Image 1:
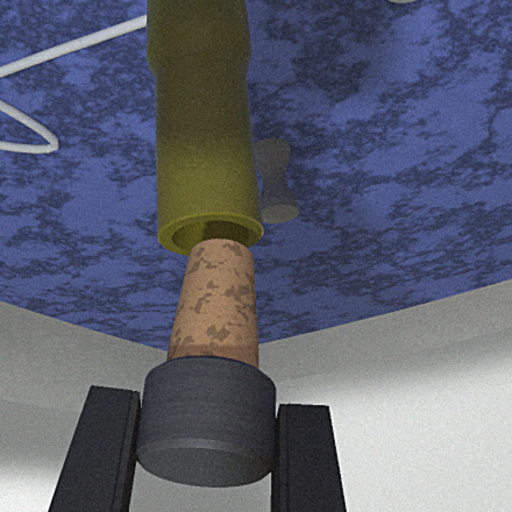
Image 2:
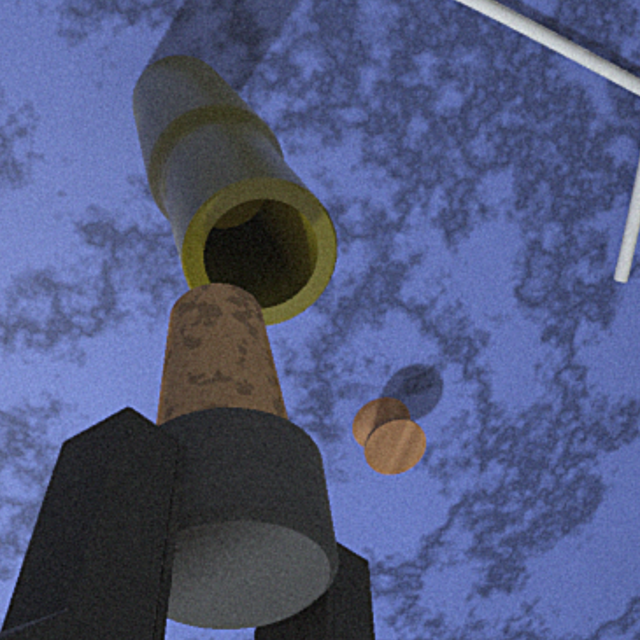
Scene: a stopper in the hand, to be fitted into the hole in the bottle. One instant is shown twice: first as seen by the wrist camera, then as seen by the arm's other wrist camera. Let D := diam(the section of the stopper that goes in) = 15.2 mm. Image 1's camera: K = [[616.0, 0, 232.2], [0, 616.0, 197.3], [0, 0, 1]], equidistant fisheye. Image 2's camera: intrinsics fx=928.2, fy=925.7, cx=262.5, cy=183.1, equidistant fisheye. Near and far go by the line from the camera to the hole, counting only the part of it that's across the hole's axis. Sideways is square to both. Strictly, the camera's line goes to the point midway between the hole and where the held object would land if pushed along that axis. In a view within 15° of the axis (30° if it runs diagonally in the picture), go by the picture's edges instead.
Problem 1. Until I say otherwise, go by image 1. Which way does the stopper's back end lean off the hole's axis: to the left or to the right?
Left
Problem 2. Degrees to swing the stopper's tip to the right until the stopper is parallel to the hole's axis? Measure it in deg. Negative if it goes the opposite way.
-7
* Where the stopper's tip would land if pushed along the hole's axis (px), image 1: (218, 217)
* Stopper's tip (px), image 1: (221, 259)
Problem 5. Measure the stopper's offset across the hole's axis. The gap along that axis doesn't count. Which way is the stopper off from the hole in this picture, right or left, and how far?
Right, 1.8 mm
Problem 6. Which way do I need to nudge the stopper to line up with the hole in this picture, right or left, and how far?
Left, 1.8 mm
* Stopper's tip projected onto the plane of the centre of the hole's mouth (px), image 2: (208, 296)
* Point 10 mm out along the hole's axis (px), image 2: (274, 279)
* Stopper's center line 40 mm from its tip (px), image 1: (204, 466)
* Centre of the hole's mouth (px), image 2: (261, 254)
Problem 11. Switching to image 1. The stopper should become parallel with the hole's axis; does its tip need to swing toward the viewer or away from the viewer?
Toward
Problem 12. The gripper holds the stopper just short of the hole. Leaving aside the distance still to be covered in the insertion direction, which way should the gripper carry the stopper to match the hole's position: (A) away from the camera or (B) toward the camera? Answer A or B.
A
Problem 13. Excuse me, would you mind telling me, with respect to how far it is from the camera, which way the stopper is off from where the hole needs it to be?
Too near the camera
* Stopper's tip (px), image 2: (216, 320)
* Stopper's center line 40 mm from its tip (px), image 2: (231, 575)
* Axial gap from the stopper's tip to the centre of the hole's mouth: 8.8 mm
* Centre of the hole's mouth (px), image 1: (210, 237)
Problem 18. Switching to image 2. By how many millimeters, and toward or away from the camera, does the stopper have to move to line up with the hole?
2.6 mm toward the camera.
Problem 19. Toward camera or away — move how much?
2.6 mm toward the camera.
